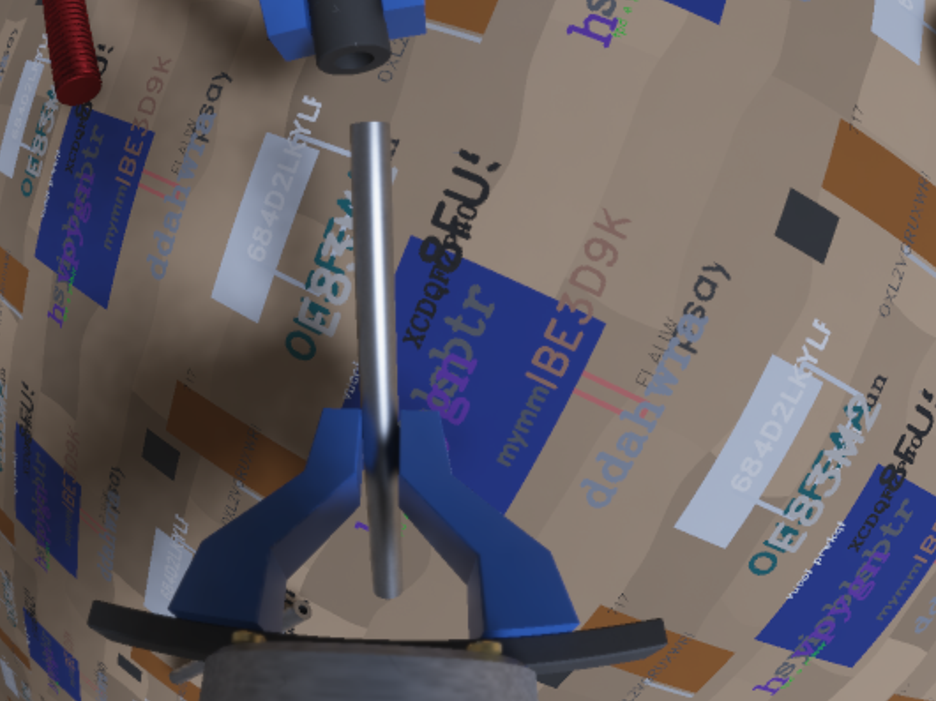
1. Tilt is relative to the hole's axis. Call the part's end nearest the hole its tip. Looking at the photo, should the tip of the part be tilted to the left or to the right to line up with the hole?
To the left.

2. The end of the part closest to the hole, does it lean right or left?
It leans right.

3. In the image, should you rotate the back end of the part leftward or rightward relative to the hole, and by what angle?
Rightward, 8°

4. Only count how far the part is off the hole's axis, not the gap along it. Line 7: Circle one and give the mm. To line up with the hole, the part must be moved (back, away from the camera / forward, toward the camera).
Back, away from the camera, 2 mm

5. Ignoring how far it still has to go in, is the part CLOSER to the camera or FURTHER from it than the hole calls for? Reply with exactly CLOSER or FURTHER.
CLOSER

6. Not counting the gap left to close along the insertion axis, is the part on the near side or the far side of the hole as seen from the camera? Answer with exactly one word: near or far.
near

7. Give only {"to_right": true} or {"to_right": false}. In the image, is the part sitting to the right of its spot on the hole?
{"to_right": true}

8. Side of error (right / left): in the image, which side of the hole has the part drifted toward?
Right

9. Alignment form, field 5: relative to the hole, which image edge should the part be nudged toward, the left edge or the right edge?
Left edge

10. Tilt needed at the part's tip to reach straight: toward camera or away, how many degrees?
Away, 9°

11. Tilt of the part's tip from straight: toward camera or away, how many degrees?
Toward, 9°
